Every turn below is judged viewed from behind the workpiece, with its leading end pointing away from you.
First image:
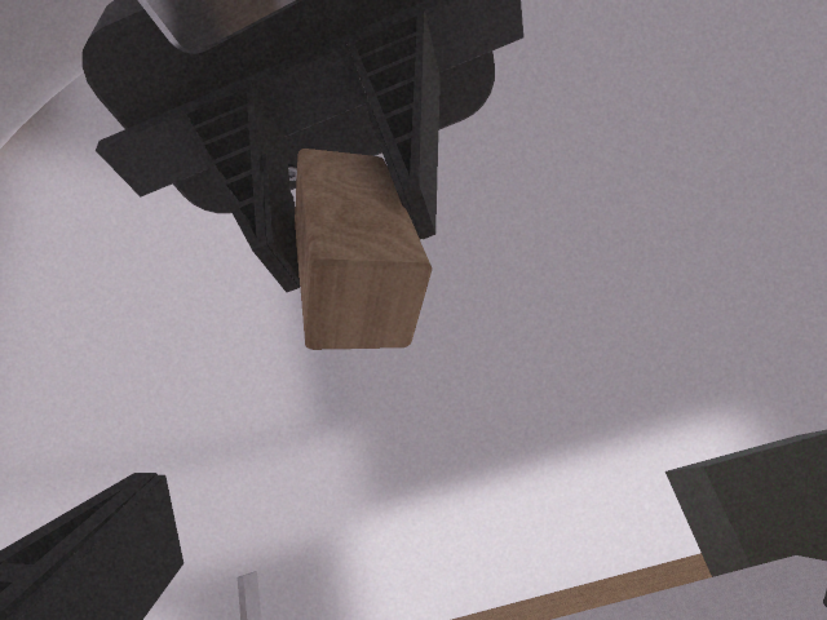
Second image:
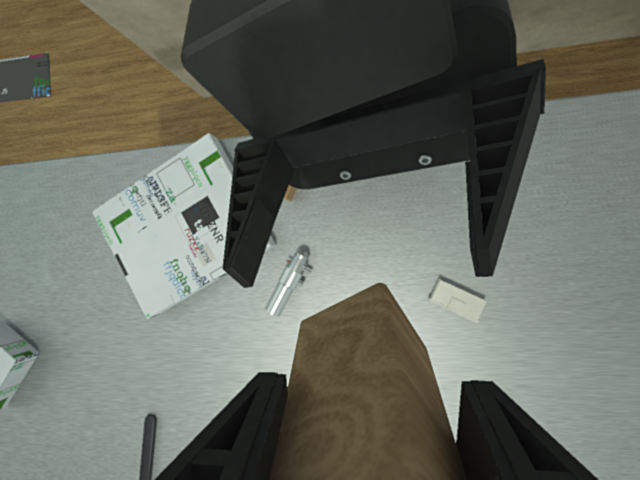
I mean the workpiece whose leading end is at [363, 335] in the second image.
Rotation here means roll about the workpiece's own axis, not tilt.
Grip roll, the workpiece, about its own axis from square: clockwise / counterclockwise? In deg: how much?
counterclockwise, 30°

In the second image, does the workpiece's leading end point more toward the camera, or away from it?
away
